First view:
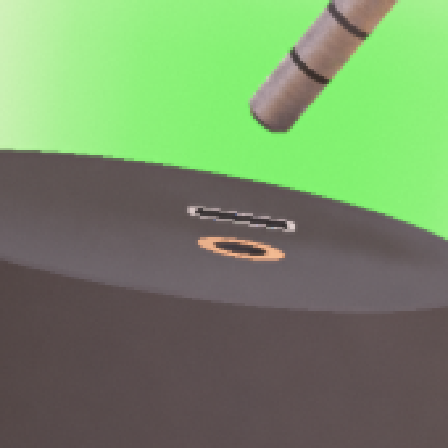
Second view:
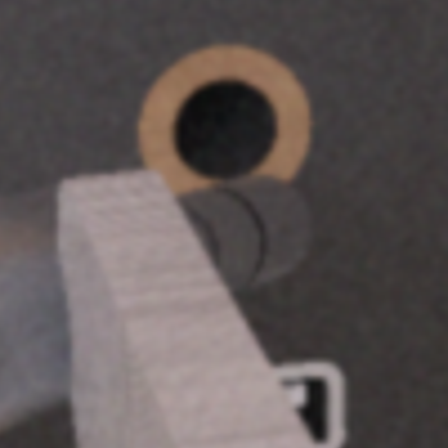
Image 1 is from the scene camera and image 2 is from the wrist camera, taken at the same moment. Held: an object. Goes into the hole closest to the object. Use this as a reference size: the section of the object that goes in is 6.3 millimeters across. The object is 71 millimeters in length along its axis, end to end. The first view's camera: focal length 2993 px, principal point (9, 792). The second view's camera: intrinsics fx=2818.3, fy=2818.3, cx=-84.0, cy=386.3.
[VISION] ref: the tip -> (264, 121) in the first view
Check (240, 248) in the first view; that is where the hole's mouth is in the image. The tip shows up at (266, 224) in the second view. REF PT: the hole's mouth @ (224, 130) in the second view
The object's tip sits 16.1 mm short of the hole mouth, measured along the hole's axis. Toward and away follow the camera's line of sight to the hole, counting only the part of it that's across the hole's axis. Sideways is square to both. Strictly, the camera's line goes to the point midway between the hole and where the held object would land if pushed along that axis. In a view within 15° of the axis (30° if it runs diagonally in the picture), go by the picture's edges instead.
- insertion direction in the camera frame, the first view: [-0.14, 0.92, 0.37]

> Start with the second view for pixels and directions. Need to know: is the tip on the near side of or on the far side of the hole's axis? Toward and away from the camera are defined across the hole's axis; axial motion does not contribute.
far side

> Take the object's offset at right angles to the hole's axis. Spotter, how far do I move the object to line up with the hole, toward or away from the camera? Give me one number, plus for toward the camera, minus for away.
+1.1 mm

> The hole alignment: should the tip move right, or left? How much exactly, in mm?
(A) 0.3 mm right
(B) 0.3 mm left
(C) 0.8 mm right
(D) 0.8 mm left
C

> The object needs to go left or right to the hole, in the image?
Right

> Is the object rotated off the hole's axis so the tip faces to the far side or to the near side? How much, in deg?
25.0 degrees to the far side

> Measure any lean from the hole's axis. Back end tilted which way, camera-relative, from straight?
Toward the camera.
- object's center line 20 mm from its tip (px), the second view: (142, 265)
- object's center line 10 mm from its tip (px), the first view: (314, 61)
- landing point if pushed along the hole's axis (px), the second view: (222, 150)
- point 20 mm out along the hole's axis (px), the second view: (280, 221)
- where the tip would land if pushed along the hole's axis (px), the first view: (242, 246)
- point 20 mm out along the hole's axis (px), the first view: (267, 91)

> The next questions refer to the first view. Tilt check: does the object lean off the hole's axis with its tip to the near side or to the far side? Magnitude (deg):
12.5 degrees to the far side
